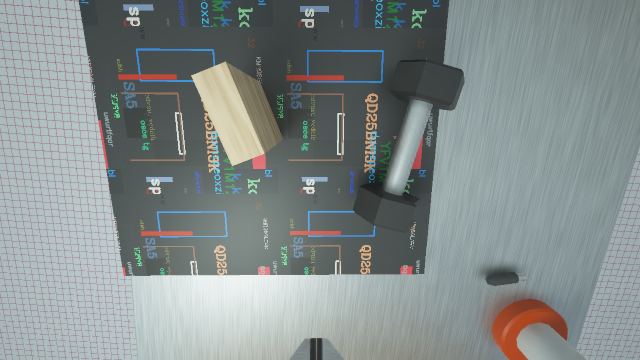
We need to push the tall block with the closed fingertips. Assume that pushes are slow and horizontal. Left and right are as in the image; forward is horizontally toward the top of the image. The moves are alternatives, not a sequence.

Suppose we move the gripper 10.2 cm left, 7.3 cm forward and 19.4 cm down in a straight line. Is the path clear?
No.

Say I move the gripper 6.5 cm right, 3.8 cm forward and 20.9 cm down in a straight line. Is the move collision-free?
Yes

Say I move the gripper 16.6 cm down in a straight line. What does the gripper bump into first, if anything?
Nothing
